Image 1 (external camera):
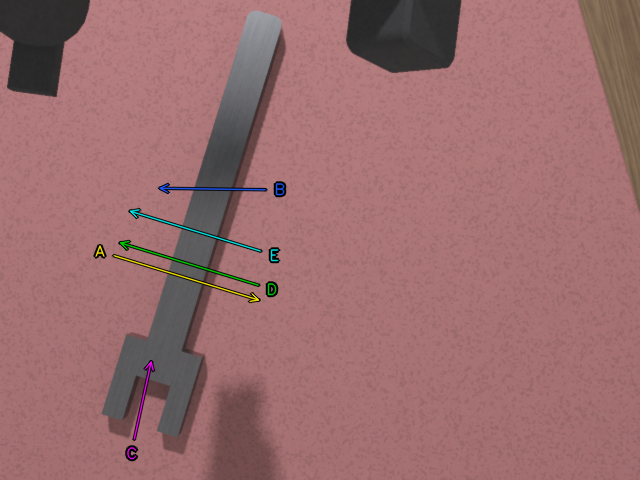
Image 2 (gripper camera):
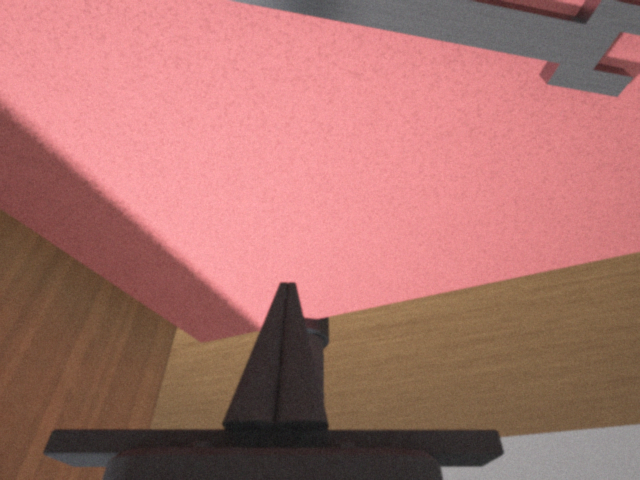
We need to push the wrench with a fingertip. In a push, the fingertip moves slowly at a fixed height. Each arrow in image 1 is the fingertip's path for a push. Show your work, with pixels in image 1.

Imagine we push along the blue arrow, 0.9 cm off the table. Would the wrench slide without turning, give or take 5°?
Center of mass: (199, 237)
Path: (265, 189) to (160, 188)
Looking along the push, its line passes 3.4 cm right of the center of mass.
Pushing on the right turns it counterclockwise.
Answer: No
